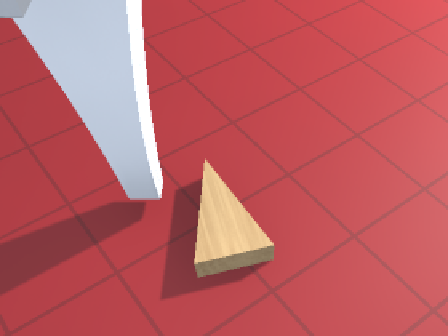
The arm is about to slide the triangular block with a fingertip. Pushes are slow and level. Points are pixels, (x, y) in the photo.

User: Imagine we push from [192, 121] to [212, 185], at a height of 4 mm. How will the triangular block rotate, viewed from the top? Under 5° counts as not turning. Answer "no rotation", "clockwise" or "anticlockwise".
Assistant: no rotation
